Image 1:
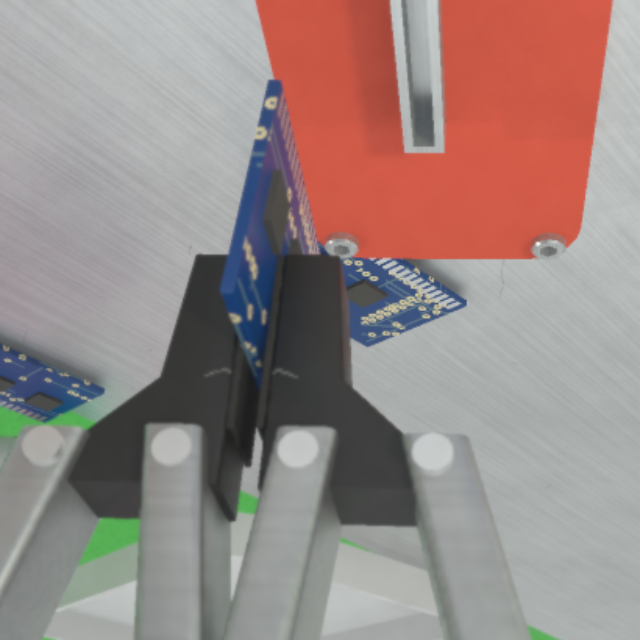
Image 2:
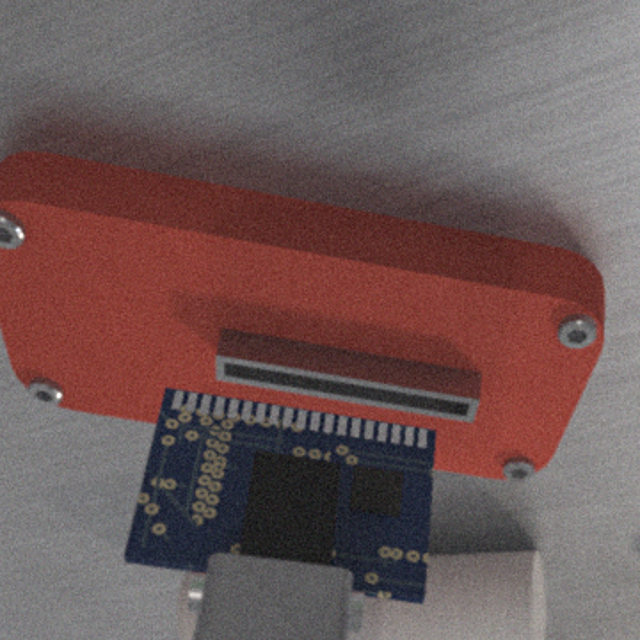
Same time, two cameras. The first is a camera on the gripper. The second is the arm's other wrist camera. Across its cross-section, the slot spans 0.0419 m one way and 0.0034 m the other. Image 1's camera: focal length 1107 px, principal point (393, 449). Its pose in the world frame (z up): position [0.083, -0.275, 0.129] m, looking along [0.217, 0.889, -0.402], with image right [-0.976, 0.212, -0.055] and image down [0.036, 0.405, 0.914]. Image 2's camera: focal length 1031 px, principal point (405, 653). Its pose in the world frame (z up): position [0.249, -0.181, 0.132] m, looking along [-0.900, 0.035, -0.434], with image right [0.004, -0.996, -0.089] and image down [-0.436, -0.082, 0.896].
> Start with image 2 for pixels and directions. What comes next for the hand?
Tilt the held circuit board's tail end 4.4° away from the camera, pivoting on its leading end. Shift the held circuit board 6 mm right and 15 mm away from the camera. Then guide it straight in.
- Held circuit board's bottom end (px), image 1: (299, 184)
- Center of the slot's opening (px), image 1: (417, 47)
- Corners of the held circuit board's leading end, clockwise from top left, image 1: (268, 79), (281, 79), (323, 266), (313, 266)
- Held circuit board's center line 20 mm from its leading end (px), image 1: (274, 308)
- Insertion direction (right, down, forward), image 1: [0.06, -0.91, 0.40]
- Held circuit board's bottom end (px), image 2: (302, 411)
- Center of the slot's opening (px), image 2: (347, 390)
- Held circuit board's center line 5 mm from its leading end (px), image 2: (298, 437)
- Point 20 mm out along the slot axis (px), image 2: (333, 487)
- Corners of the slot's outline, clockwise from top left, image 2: (224, 362), (470, 404), (466, 416), (224, 375)
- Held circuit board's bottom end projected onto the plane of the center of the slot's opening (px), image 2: (318, 318)
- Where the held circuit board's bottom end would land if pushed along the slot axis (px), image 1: (311, 79)

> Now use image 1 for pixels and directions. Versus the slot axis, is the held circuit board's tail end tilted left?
Yes
